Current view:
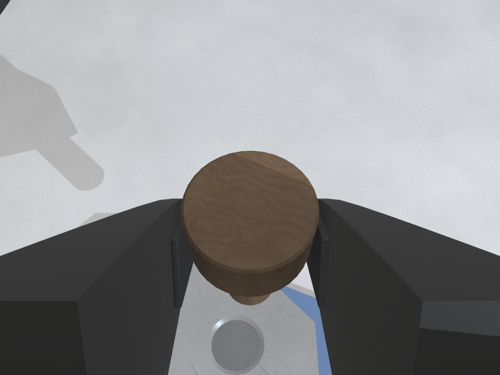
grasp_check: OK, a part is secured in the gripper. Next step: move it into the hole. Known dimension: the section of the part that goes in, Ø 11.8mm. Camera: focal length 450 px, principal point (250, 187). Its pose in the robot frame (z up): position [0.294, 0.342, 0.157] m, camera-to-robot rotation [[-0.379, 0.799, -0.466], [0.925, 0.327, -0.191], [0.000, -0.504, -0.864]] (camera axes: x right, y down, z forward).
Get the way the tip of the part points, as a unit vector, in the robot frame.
[0.00, 0.00, -1.00]
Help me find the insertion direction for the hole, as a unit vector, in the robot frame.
[0.00, 0.00, -1.00]
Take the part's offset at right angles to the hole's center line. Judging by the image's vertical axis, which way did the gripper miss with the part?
Up
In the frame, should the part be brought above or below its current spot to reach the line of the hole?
Below
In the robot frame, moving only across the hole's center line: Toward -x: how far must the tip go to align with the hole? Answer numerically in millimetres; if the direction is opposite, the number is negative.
-10.5
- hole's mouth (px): (235, 344)
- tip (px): (250, 281)
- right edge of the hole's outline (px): (260, 344)
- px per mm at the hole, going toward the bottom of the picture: 3.7
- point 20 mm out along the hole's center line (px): (233, 327)
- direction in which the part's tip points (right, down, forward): [0.00, 0.50, 0.86]
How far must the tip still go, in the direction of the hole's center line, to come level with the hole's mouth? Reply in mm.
Can't tell exactly from nearly end-on: roughly 17 to 32 mm. A side view would help.
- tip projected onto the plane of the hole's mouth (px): (250, 309)
